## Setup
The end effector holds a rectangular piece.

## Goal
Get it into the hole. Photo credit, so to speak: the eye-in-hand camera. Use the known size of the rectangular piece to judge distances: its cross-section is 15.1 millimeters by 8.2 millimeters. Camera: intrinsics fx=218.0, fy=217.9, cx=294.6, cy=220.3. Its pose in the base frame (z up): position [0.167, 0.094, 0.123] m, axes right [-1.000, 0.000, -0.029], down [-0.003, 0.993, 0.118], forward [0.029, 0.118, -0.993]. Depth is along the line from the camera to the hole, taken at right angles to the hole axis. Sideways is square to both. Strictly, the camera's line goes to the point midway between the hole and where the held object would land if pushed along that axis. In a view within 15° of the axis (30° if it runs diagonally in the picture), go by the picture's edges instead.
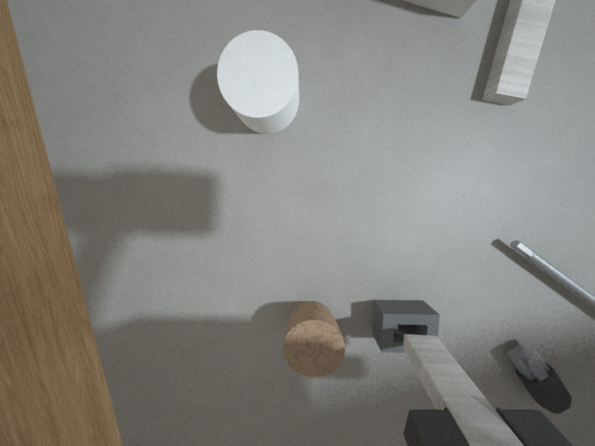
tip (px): (419, 342)
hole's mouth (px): (410, 333)
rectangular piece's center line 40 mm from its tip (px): (480, 434)
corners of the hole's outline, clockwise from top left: (393, 324), (427, 324), (426, 343), (392, 342)
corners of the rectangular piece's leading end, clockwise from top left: (404, 334), (436, 336), (435, 351), (402, 349)
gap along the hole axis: 7 mm
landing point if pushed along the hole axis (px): (412, 333)
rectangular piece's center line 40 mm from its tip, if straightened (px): (489, 430)
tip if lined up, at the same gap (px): (417, 342)
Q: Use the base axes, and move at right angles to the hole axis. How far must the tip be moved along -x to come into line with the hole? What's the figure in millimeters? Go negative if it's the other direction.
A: -1
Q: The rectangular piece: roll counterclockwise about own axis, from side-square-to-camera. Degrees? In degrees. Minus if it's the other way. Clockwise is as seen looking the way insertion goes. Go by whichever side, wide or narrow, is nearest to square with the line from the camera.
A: -34
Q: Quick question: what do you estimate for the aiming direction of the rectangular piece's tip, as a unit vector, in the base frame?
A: [-0.06, -0.05, -1.00]
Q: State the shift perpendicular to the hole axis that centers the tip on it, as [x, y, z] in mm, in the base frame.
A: [1.3, 0.0, 0.0]
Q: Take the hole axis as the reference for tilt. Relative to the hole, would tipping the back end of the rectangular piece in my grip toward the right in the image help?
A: Yes
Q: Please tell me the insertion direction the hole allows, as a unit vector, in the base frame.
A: [0.00, 0.00, -1.00]
